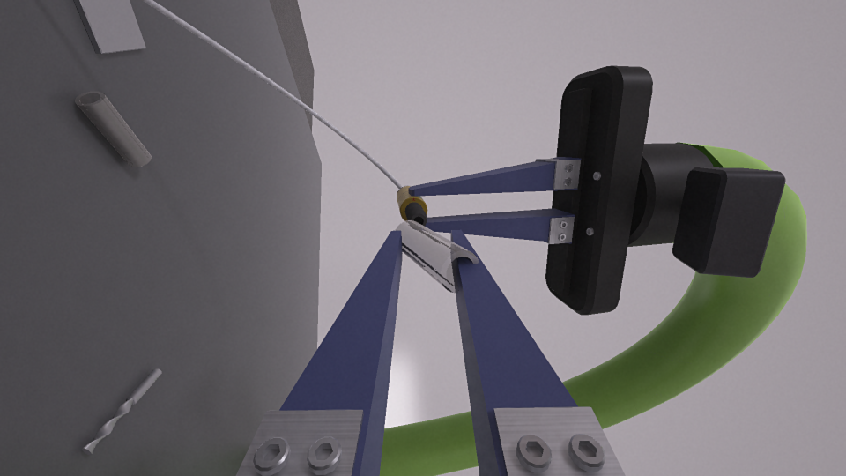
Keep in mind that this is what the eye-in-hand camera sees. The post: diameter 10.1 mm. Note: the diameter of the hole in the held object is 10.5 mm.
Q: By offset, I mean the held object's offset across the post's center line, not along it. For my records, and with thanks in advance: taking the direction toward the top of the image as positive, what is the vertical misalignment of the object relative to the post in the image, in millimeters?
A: -4 mm

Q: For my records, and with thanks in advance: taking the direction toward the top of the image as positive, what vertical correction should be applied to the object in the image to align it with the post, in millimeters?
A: +4 mm

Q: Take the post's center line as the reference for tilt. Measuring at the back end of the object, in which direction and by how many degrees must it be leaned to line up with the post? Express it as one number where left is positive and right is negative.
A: +16°

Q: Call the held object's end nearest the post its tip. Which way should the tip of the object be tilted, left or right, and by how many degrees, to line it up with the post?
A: Right, 16 degrees

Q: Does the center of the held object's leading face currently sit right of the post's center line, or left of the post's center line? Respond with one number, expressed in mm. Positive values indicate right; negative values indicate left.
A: -6

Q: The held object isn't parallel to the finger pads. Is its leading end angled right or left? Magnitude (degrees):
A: 23 degrees left

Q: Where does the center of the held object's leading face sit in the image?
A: (408, 236)

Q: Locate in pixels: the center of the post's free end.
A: (418, 221)

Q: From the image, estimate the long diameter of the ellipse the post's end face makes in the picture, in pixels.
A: 16

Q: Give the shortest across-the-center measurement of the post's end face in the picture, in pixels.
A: 15

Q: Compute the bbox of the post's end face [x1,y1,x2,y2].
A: [410, 213, 426, 229]

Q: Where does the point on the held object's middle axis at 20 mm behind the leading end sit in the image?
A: (425, 247)

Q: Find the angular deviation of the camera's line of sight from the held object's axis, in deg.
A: 25

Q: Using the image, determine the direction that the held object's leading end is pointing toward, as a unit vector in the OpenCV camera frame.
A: [-0.39, -0.24, 0.89]

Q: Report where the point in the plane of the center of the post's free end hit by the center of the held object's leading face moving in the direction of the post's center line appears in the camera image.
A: (406, 229)

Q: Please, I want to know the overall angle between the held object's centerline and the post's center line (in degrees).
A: 16
